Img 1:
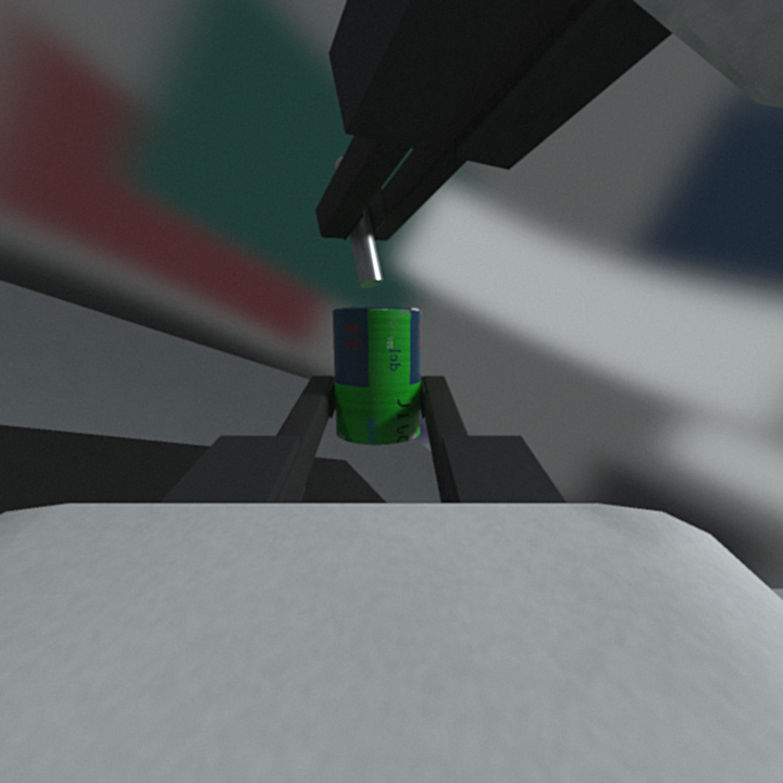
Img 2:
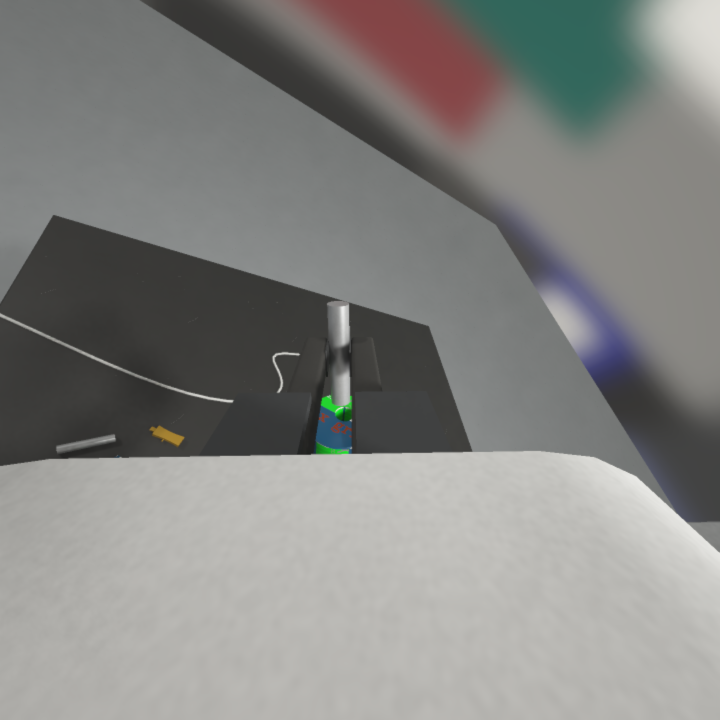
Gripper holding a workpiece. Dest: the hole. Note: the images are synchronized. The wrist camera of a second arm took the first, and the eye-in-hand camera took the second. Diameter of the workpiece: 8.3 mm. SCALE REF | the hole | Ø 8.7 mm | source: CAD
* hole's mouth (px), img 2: (344, 413)

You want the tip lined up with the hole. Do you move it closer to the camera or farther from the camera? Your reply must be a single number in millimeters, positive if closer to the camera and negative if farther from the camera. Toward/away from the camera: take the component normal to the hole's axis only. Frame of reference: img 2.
-1
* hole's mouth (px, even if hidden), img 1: (377, 310)
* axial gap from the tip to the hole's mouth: 9 mm
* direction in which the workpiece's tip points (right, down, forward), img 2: [0.00, 0.90, 0.43]
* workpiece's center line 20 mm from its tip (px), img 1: (360, 228)
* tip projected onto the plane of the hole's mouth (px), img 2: (339, 414)
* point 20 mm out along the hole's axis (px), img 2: (348, 382)
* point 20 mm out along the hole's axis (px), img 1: (376, 252)
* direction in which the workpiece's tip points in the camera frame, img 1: [0.20, 0.98, 0.01]
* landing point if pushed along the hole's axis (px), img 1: (371, 310)

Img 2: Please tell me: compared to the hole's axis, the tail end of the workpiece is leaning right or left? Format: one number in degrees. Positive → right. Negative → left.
-5.8
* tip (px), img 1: (371, 283)

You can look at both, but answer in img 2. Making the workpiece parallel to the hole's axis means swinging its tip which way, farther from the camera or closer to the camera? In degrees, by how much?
farther, 13.9°

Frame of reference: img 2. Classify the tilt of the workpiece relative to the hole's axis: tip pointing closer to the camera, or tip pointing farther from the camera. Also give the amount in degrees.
closer, 13.9°
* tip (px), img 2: (340, 400)
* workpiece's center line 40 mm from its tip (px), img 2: (338, 312)
